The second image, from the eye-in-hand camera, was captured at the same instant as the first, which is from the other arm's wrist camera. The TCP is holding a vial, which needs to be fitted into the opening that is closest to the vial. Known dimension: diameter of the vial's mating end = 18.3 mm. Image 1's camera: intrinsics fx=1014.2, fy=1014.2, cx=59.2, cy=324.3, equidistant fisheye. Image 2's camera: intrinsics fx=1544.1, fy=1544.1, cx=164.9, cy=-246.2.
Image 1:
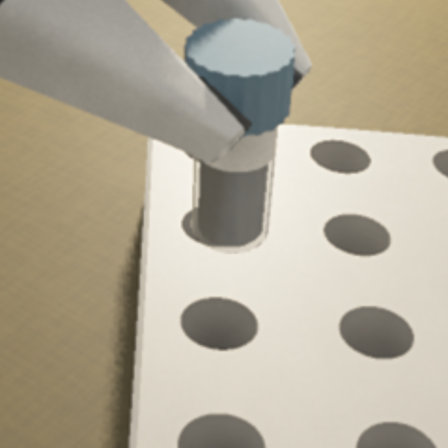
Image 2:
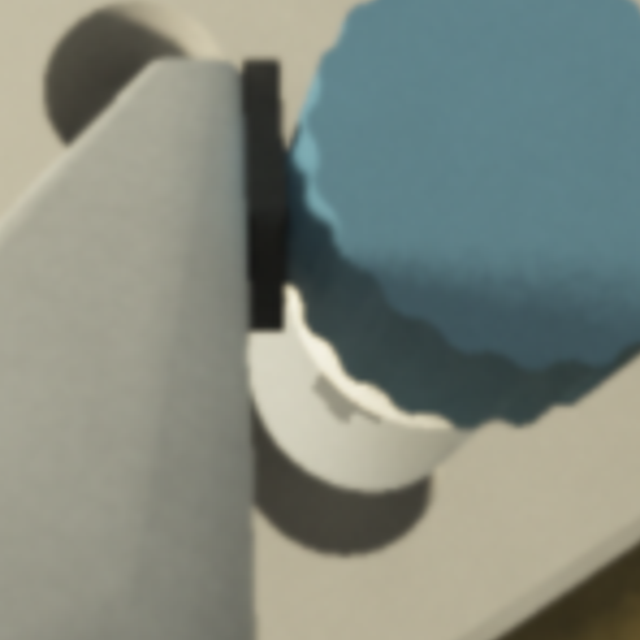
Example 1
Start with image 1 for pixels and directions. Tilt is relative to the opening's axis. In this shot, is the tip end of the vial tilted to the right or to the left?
It's tilted to the right.
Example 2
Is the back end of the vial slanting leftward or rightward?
It slants leftward.
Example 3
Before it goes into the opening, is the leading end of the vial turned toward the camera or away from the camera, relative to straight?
away
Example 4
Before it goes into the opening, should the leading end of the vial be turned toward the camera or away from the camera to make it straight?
toward
